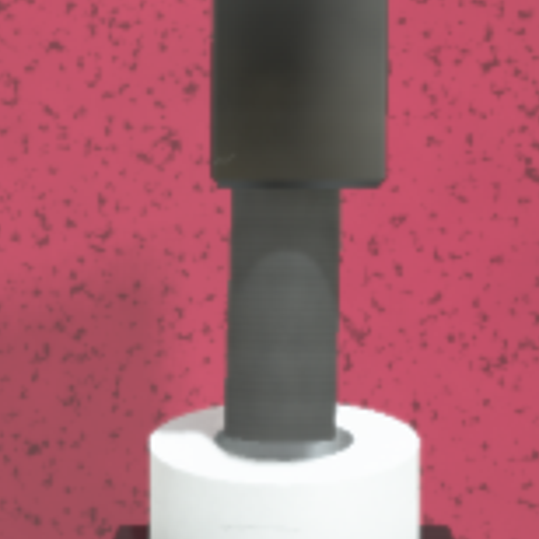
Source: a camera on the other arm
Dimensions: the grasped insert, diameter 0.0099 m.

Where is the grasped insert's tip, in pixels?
(279, 435)

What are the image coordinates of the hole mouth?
(284, 438)

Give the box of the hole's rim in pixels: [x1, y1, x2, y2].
[213, 418, 354, 461]

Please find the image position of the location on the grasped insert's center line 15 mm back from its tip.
(284, 262)

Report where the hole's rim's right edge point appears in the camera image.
(354, 438)

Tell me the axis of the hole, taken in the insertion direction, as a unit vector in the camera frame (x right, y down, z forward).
[0.00, 1.00, 0.03]

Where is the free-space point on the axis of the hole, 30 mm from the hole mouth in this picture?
(285, 105)

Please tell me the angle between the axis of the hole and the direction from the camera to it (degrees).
73

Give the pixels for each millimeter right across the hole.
11.1

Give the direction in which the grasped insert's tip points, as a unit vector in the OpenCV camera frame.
[-0.03, 0.99, -0.16]

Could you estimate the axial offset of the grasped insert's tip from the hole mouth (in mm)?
1

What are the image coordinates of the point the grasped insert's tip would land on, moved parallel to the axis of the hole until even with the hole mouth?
(279, 450)

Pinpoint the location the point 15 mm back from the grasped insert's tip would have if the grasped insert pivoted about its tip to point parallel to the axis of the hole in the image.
(280, 264)

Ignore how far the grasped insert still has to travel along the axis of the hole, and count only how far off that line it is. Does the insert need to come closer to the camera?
No.

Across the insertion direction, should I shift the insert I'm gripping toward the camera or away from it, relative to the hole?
I should shift it away from the camera.

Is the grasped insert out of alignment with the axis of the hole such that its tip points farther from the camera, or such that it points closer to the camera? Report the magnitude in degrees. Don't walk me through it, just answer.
11° closer
